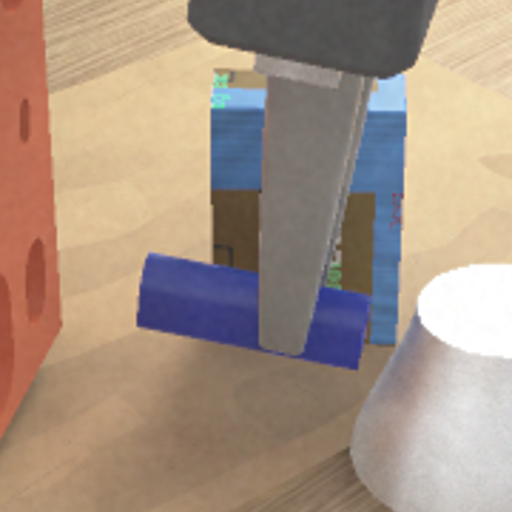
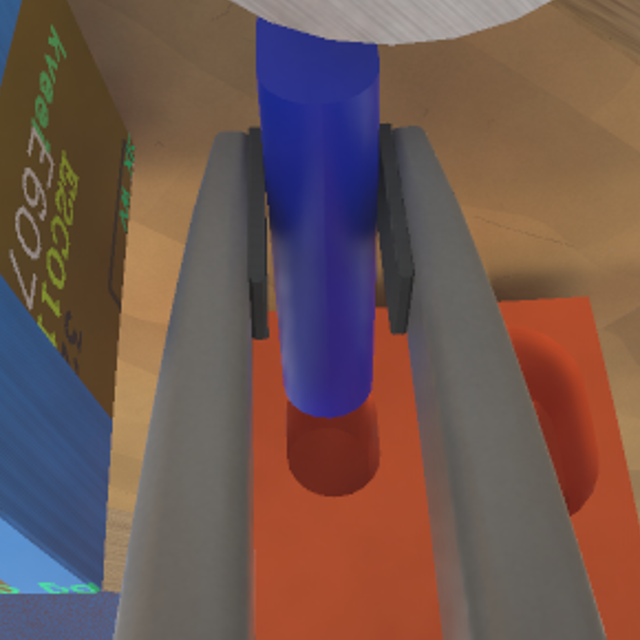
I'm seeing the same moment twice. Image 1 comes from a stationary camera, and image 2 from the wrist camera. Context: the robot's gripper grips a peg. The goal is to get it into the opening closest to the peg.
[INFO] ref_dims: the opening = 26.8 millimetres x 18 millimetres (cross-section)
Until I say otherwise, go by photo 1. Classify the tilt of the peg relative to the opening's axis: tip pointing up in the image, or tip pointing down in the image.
Up

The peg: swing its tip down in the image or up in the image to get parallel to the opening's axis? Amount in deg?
Down, 4°
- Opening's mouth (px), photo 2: [332, 433]
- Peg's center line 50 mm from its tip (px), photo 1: [314, 323]

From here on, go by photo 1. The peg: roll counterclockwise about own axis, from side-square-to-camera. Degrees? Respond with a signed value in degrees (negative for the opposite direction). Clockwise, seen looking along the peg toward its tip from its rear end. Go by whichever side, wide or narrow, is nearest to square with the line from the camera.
34
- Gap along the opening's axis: 31.4 mm
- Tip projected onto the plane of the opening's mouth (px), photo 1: [37, 276]
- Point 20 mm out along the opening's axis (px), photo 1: [103, 290]

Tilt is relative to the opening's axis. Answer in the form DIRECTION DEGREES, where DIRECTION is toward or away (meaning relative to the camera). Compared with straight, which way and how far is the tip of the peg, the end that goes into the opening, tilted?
toward 5

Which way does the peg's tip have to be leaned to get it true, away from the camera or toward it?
Away
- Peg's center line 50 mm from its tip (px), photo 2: [319, 134]
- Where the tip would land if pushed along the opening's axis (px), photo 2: [322, 436]

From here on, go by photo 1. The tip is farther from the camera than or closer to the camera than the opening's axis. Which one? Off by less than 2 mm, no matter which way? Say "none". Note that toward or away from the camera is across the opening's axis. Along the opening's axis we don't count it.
none

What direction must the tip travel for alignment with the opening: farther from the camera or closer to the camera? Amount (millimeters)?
Closer, 1.4 mm
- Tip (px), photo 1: [143, 289]
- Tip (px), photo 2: [326, 358]
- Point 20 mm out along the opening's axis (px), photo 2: [336, 386]
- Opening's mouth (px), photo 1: [35, 282]

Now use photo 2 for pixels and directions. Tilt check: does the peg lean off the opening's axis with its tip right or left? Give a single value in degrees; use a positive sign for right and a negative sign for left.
3

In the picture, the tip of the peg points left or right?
right
